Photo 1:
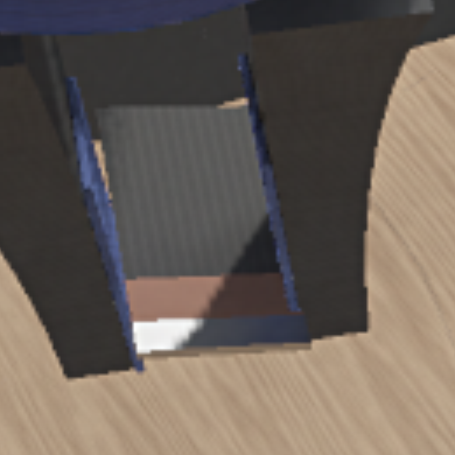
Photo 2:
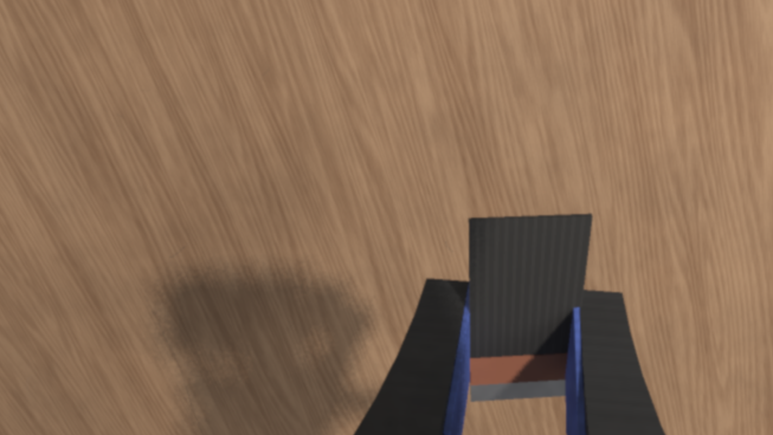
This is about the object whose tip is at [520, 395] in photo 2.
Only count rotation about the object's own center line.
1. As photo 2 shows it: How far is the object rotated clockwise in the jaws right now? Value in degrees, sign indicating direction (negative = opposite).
-9

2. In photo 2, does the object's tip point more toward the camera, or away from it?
Away

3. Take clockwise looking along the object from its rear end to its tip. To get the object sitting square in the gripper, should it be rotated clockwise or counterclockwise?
Clockwise

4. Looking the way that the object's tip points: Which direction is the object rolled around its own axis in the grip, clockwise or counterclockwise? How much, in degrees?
Counterclockwise, 9°
